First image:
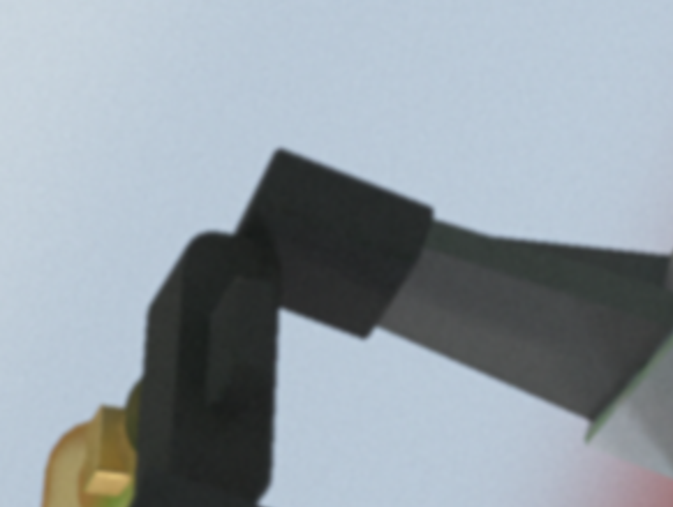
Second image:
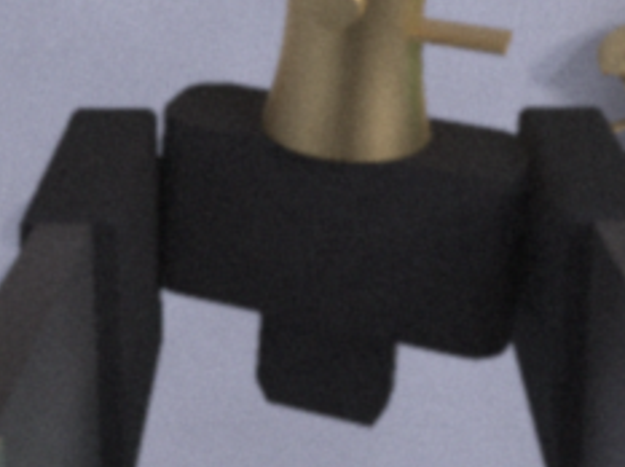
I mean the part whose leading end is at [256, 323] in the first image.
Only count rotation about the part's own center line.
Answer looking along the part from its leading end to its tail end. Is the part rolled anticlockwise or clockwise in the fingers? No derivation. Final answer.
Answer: anticlockwise
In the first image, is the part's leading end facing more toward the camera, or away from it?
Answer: toward
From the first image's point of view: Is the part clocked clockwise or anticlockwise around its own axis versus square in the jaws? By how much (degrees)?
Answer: anticlockwise, 16°
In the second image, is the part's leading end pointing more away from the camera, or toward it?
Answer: away
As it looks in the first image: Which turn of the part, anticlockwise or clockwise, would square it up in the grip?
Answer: clockwise
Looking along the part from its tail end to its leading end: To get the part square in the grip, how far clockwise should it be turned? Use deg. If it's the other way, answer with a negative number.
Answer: -16
